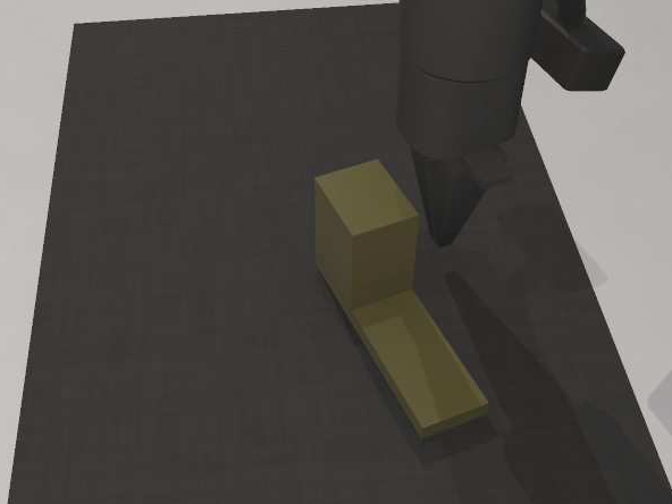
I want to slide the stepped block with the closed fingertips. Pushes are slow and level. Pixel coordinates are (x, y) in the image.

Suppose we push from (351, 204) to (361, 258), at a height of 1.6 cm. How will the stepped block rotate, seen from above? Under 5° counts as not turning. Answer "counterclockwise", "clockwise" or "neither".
neither
